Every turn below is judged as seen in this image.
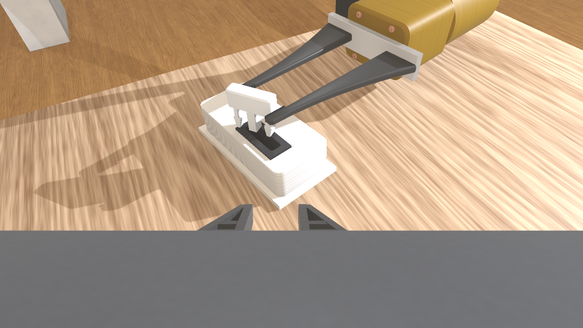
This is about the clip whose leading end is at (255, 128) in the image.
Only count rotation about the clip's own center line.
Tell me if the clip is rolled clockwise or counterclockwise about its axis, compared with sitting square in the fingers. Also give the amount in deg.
counterclockwise, 24°
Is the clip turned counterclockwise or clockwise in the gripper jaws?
counterclockwise
